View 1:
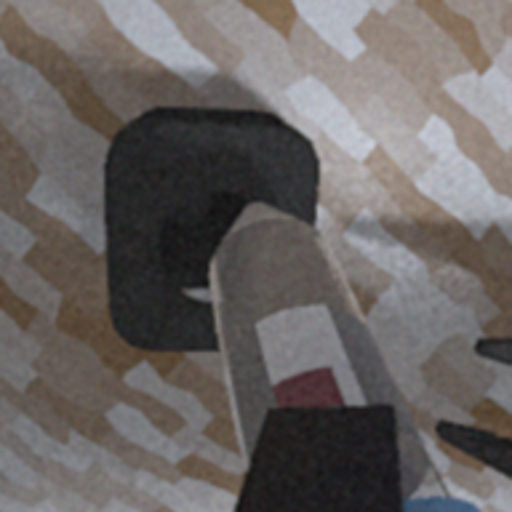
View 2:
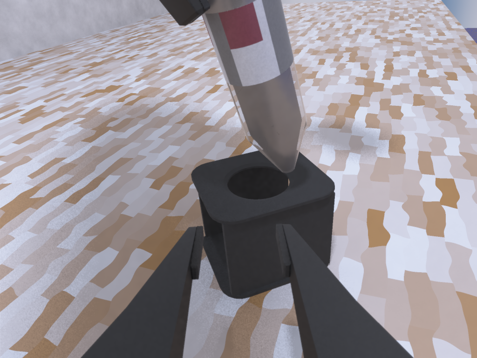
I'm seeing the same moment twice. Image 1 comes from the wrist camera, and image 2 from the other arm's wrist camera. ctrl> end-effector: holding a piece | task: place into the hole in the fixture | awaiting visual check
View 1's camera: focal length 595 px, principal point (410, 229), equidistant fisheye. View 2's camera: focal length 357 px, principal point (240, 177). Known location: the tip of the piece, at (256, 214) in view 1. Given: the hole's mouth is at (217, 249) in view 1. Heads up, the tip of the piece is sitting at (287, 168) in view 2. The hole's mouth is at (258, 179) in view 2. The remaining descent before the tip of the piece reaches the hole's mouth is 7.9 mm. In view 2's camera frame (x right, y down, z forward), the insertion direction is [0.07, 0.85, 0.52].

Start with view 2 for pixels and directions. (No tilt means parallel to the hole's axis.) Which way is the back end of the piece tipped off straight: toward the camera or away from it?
The back end is tipped toward the camera.
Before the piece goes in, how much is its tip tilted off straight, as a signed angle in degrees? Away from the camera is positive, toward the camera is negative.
+10°
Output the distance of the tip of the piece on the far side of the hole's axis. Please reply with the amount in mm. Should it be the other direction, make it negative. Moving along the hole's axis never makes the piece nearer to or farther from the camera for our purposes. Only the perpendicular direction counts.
-3.5
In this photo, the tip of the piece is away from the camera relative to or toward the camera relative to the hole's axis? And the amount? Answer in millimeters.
3.5 mm toward
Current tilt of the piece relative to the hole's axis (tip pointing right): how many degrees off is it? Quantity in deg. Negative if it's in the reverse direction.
12
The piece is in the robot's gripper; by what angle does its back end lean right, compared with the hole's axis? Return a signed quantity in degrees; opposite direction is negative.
-12
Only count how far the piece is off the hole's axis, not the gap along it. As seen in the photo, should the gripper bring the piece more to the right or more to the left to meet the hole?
It should bring it more to the left.
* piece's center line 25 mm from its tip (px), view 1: (274, 278)
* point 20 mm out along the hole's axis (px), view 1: (219, 278)
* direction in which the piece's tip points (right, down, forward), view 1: [-0.35, -0.52, 0.77]
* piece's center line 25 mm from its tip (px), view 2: (274, 123)
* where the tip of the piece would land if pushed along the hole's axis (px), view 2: (287, 182)
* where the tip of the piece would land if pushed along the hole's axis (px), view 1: (253, 206)
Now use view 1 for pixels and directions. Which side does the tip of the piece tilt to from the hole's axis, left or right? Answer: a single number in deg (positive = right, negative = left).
-1
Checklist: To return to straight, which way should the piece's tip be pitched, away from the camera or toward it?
The tip should be pitched 16° away from the camera.
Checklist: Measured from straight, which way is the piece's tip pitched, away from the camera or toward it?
The tip is pitched 16° toward the camera.
